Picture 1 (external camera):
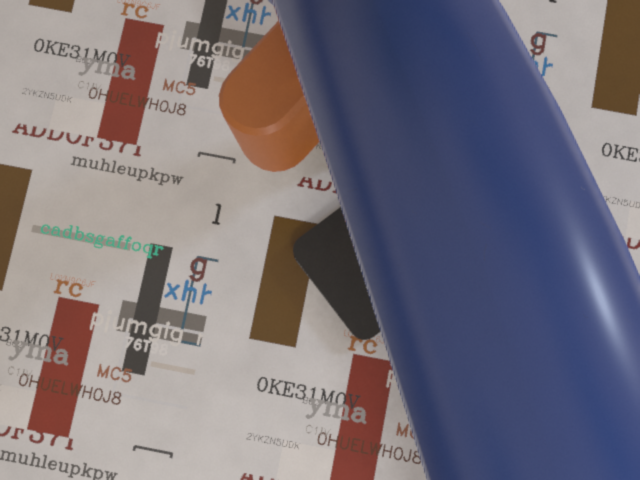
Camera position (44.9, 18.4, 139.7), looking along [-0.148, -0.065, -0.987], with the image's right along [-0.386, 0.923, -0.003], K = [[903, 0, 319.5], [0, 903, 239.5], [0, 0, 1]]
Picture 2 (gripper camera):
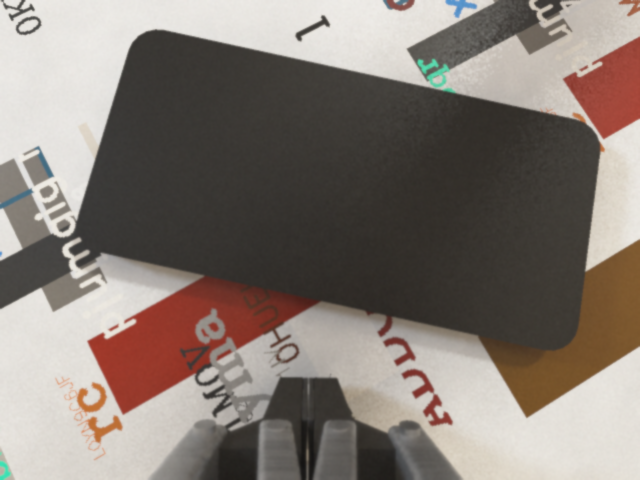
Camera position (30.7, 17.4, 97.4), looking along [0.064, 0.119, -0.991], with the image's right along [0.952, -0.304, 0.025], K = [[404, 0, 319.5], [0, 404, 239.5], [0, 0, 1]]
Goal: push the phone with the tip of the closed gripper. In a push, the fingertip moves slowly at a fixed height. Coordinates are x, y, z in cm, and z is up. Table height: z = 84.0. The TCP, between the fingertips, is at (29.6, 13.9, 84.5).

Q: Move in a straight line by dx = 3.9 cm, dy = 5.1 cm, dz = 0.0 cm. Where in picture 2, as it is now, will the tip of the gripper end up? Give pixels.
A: (373, 219)

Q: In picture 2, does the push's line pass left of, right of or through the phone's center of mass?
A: Right of it

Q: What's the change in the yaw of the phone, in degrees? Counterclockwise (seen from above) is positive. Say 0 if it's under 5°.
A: 17
